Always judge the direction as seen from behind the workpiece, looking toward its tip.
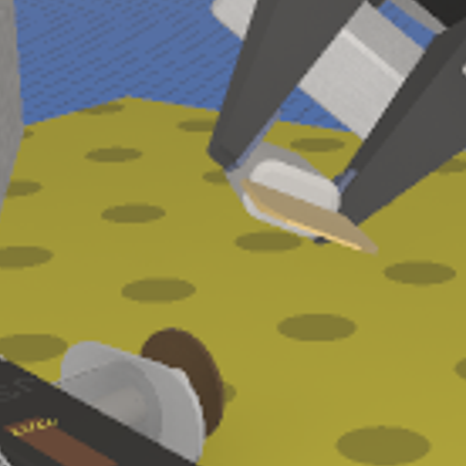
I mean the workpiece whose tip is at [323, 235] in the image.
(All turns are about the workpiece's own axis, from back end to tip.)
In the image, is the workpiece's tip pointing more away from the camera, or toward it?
Toward
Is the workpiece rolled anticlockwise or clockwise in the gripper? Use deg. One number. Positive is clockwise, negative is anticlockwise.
18
